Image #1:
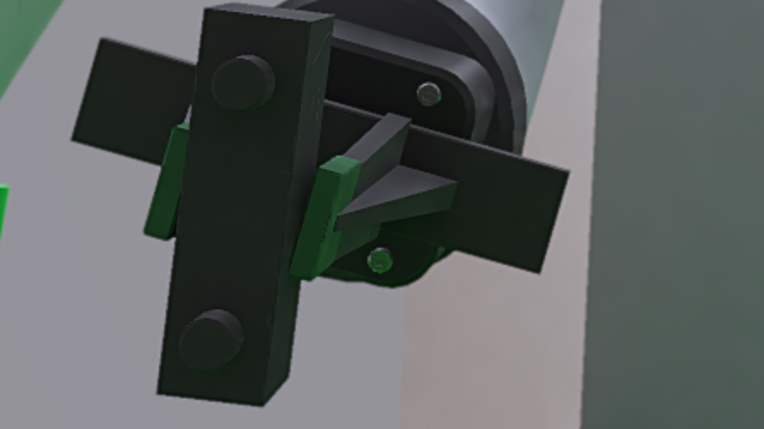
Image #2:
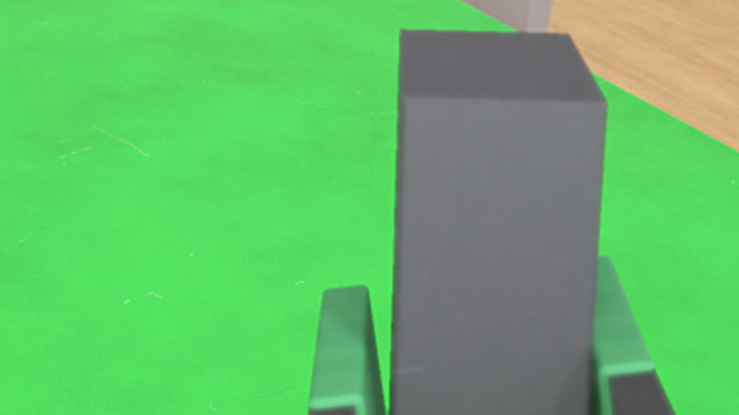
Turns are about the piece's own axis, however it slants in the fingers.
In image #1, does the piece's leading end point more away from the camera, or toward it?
Toward

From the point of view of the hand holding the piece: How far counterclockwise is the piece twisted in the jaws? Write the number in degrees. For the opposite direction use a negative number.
-9

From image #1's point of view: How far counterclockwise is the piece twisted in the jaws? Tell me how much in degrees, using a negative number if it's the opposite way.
9
